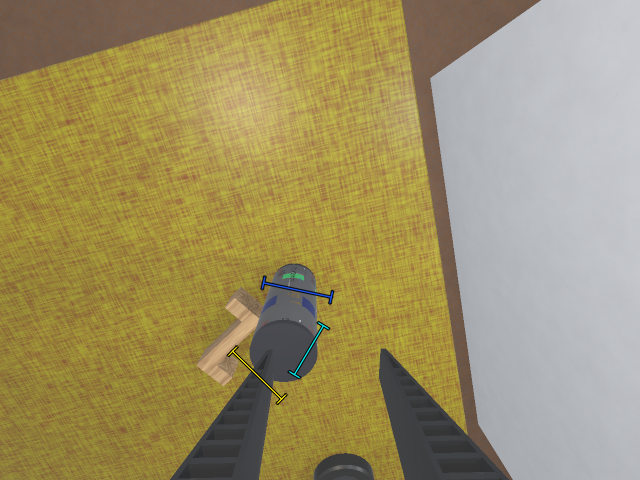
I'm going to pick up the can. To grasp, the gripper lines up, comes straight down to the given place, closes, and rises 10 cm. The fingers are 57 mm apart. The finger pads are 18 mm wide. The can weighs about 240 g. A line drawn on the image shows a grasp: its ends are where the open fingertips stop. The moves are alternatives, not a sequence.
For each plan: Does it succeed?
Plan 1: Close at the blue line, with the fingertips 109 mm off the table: No
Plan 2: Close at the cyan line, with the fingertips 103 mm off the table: No
